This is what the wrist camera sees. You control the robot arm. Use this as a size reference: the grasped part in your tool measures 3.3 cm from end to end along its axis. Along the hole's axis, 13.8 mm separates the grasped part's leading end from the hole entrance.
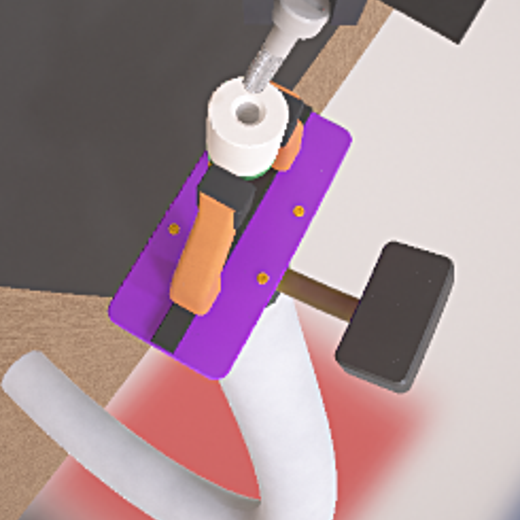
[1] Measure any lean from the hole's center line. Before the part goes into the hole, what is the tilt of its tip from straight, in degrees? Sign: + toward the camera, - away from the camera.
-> +3.4°

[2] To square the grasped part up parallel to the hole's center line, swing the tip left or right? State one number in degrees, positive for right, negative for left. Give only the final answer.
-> +12.5

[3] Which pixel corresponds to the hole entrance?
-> (248, 110)

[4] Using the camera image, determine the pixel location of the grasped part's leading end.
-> (253, 83)

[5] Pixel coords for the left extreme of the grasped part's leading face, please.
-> (242, 80)

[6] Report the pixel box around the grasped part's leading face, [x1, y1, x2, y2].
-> [242, 73, 264, 94]

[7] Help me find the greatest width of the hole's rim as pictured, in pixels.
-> 25

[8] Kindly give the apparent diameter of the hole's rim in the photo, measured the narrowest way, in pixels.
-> 22

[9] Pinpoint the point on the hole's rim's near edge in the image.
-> (246, 121)

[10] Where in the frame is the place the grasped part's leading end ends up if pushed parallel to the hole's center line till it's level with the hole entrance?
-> (248, 110)

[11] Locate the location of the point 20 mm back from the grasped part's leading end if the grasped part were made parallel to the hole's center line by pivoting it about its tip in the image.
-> (262, 36)

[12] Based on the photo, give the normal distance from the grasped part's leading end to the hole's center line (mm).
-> 0.0
